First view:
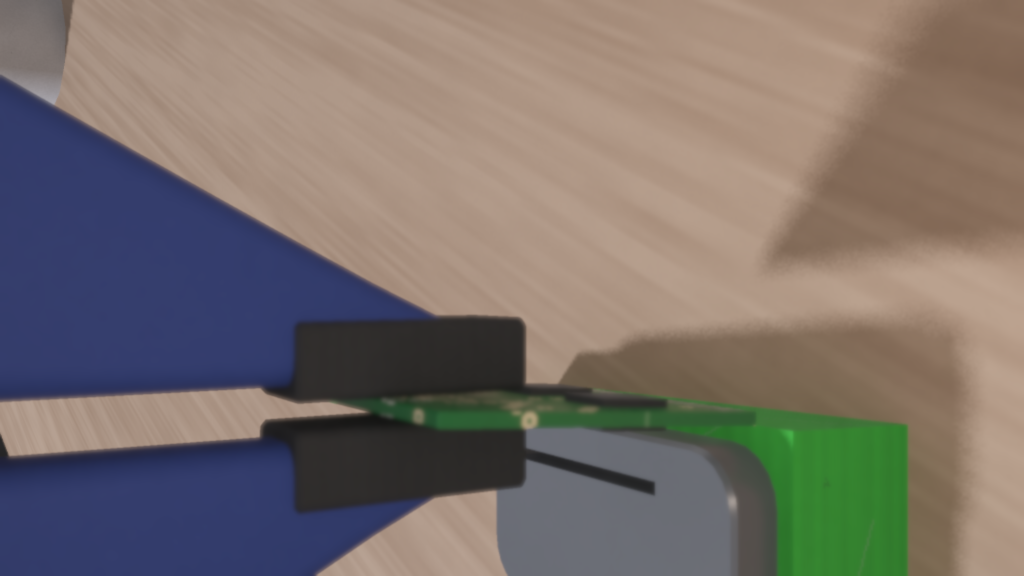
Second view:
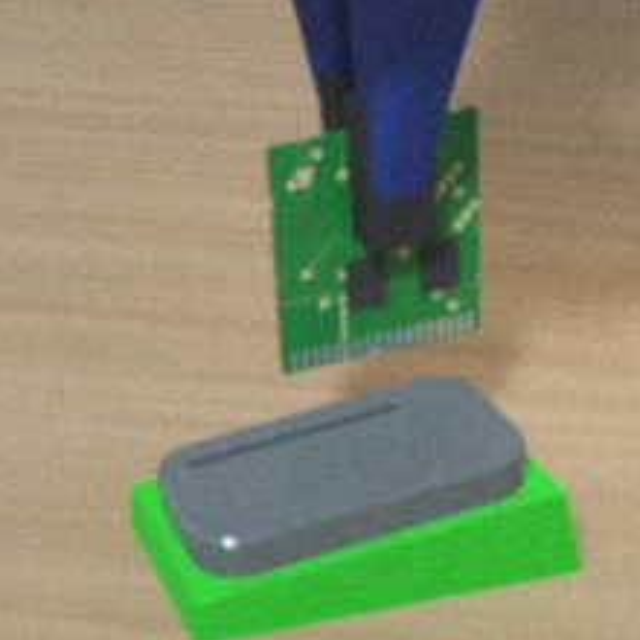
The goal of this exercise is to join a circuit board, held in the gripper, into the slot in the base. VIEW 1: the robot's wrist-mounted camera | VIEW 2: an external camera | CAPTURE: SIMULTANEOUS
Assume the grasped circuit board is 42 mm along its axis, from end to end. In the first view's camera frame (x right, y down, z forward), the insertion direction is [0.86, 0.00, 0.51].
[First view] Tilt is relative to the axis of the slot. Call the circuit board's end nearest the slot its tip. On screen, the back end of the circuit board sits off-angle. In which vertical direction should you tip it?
Down

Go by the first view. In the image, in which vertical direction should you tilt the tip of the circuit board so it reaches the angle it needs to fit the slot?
Up

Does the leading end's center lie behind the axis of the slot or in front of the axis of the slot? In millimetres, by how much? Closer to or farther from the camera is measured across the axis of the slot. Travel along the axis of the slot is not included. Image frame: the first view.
In front, 24 mm

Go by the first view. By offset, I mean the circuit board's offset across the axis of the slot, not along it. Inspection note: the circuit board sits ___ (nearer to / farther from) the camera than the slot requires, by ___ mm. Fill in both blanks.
Nearer to, 24 mm

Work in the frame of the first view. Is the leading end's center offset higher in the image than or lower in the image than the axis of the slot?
Higher

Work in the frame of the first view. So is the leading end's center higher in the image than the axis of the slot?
Yes

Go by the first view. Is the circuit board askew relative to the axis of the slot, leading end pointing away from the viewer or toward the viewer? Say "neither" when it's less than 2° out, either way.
Away

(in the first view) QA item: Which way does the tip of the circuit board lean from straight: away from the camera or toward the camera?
The tip leans 3° away from the camera.

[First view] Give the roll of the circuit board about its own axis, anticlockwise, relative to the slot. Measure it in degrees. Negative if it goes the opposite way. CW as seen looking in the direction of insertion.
0
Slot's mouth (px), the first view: x=575, y=467
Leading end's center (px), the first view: x=648, y=402
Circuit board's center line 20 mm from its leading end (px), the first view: x=523, y=401
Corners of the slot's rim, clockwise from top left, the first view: x=511, y=444, x=655, y=481, x=655, y=495, x=511, y=455
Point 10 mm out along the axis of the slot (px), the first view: x=519, y=473
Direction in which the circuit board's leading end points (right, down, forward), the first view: [0.83, 0.07, 0.55]
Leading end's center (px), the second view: x=381, y=350
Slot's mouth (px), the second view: x=293, y=435
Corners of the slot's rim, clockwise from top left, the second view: x=186, y=462, x=394, y=403, x=399, y=408, x=189, y=468
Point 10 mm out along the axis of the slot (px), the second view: x=289, y=386
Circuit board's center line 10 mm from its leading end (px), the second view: x=379, y=300
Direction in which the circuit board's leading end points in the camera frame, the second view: [0.10, 0.90, 0.43]
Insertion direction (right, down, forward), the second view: [0.11, 0.86, 0.50]
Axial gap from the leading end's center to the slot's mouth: 4 mm
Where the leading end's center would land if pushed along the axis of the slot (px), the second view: x=382, y=368
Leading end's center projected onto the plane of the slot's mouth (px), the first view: x=669, y=401
